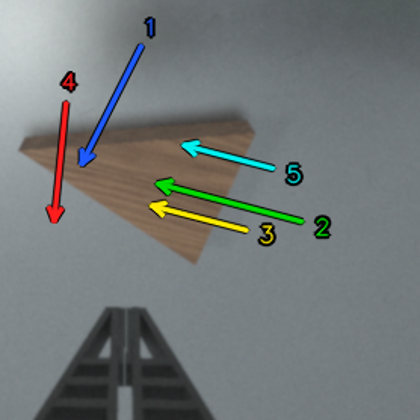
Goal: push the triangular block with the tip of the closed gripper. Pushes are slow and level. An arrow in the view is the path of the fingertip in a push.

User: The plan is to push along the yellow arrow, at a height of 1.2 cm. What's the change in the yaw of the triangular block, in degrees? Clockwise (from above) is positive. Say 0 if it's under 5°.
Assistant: 21
